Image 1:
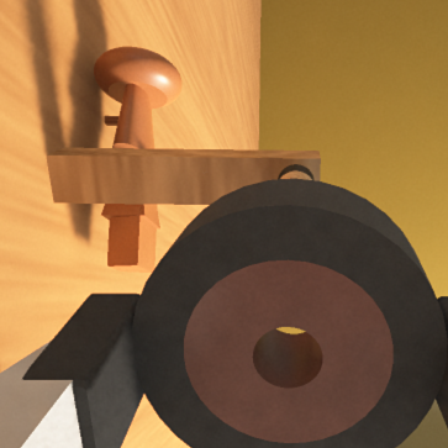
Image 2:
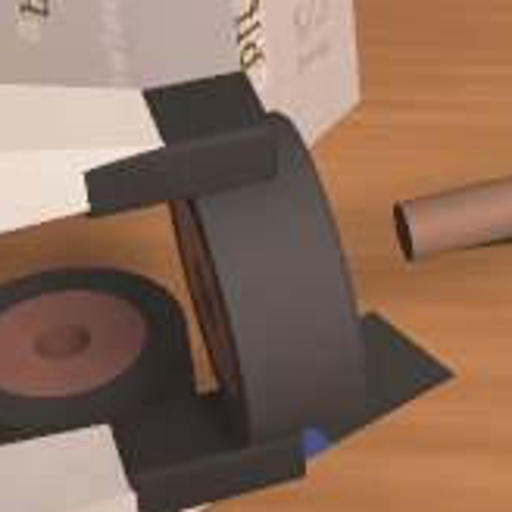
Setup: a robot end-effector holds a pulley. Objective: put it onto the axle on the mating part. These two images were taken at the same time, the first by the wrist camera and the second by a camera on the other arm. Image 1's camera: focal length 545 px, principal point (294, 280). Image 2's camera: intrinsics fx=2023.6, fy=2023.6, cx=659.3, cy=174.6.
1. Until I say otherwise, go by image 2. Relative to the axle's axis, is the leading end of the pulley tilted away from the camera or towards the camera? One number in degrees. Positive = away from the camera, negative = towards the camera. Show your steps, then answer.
If it were straight, the pulley would be seen about 80° from end-on
It's seen about 81° from end-on
Its rear end leans 81 - 80 = 1° away from the camera, so its leading end points towards the camera
Answer: -1
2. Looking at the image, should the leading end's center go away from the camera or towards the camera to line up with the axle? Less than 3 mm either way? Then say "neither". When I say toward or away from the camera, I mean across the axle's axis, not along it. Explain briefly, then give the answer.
Image 2: leading end at (319, 260), axle at (403, 232)
Image 1: leading end at (293, 307), axle at (294, 269)
Let g be the gap along the axis, d the offset away from image 2's camera, and s the offset downward in image 2
s ≈ 1.1 mm
In image 2 it looks 11.2 mm out along the axis: 0.98 g + 0.22 d = 11.2
In image 1 it looks 5.9 mm out along the axis: 0.37 g - 0.73 d + 0.58 s = 5.9
Solving: g = 11.7 mm, d = -1.3 mm
Answer: neither
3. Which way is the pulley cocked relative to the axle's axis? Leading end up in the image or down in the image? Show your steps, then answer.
Leading end at (319, 260)
10 mm back along its center line: (244, 281)
If it were straight, that would be at (243, 279)
The difference has a component of 2.3 px down in the image
At about 7.83 px/mm, that's 2.3 / 7.83 = 0.3 mm
Its rear end leans asin(0.3 / 10) = 2° that way, so its leading end points up in the image
Answer: up
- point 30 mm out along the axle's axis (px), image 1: (292, 359)
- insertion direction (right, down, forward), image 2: [0.91, -0.22, 0.34]
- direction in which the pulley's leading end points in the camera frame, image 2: [0.91, -0.25, 0.32]
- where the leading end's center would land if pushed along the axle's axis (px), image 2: (407, 239)
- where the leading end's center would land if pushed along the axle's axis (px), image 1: (293, 278)
